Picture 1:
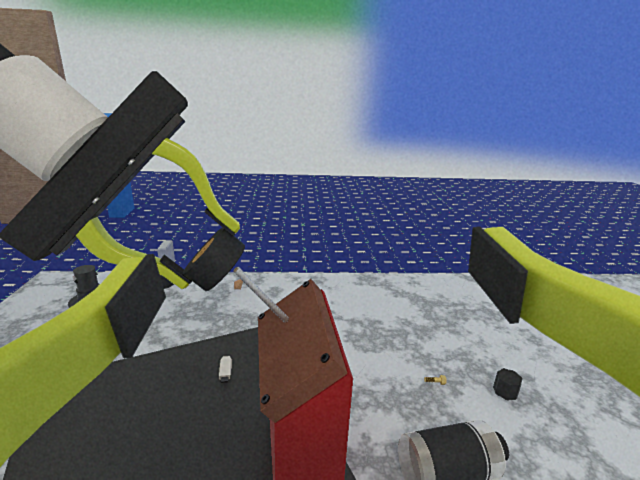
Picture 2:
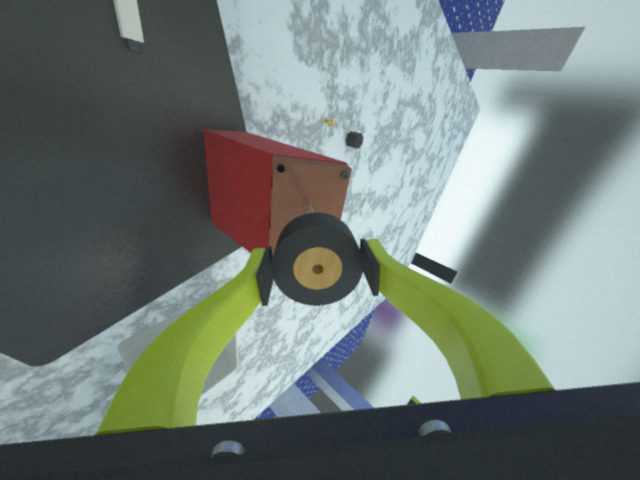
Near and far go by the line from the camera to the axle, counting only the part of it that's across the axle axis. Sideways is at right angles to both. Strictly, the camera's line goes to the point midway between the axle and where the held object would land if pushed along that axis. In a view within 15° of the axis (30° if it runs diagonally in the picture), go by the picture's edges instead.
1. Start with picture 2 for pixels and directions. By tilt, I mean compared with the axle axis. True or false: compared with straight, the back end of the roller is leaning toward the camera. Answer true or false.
true
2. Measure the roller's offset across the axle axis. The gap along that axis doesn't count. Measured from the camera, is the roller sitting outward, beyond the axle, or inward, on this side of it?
Inward
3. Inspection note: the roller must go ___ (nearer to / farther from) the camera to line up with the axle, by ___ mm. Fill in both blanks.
Farther from, 3.6 mm
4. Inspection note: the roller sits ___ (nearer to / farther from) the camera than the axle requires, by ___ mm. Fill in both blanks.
Nearer to, 3.6 mm
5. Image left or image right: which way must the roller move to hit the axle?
Image right
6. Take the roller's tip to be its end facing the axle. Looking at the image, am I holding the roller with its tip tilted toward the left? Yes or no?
No
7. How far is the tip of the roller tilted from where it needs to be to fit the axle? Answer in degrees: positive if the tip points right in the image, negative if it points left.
+6°
